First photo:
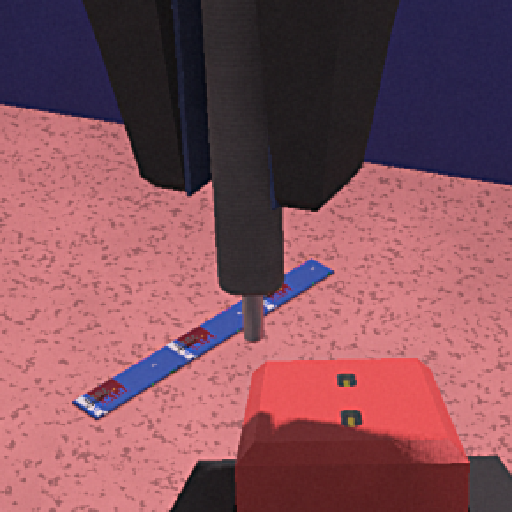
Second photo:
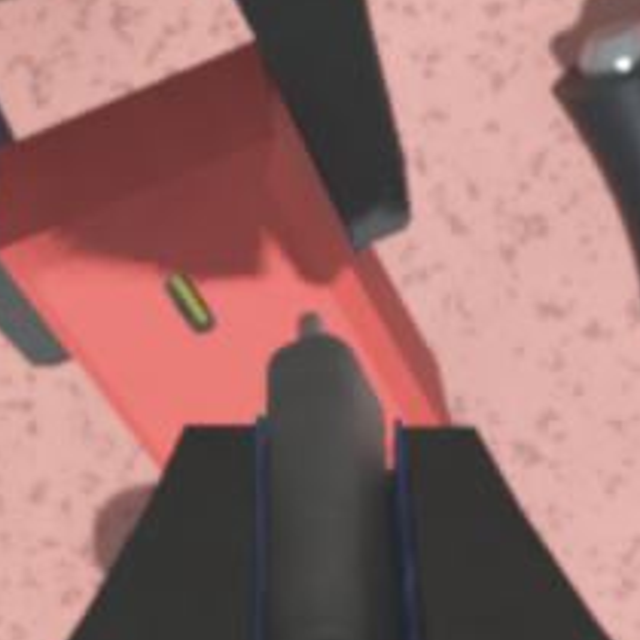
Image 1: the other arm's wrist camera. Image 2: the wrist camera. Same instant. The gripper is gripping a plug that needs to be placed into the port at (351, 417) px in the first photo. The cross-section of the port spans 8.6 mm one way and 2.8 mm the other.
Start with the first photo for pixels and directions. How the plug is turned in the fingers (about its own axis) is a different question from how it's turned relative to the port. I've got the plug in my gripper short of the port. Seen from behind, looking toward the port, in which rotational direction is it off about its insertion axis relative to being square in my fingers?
Counter-clockwise

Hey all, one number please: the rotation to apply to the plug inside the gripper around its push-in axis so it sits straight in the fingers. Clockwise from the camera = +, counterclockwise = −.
25°

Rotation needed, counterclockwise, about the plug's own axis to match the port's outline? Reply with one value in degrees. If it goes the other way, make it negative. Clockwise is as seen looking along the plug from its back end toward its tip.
-1

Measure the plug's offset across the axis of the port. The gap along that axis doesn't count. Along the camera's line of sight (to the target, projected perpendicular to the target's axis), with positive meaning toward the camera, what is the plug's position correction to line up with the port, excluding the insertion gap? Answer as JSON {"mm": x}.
{"mm": -0.7}

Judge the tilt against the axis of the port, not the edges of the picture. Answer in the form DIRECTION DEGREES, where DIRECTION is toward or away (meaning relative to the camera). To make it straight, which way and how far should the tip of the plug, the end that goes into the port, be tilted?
toward 17

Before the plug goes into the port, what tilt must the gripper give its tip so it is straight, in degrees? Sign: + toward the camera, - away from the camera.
+17°

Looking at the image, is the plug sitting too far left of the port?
Yes

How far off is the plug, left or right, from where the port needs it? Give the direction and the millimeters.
12.0 mm left
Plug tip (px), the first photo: (254, 327)
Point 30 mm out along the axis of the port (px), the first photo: (350, 174)
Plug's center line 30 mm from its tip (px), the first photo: (243, 82)
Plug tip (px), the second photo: (324, 348)
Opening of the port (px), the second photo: (190, 305)
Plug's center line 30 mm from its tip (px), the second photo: (330, 554)
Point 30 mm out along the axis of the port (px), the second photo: (223, 559)
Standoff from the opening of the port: 1.20 cm
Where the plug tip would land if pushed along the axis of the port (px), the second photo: (307, 252)
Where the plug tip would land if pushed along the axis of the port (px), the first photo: (256, 421)
